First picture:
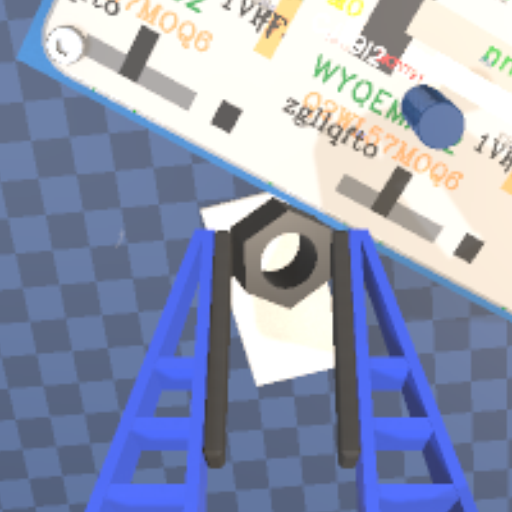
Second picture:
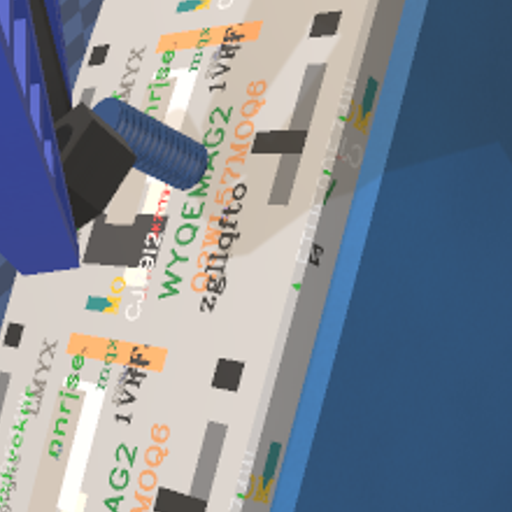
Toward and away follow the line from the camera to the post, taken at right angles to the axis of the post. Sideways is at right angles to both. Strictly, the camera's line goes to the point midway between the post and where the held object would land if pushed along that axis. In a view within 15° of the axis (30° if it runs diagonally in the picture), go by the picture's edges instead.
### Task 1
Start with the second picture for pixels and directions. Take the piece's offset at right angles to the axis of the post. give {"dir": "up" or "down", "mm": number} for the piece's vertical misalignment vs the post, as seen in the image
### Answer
{"dir": "down", "mm": 8.3}
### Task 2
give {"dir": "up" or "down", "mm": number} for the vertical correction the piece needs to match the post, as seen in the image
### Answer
{"dir": "up", "mm": 8.3}
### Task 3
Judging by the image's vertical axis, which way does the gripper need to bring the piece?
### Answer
Up
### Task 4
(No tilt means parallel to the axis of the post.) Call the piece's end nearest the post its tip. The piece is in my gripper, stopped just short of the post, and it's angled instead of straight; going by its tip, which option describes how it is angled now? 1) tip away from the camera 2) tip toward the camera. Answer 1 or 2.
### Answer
2
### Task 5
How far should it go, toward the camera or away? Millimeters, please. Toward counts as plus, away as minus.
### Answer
-29.2 mm
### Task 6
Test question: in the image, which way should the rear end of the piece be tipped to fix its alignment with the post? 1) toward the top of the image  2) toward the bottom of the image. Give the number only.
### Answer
2
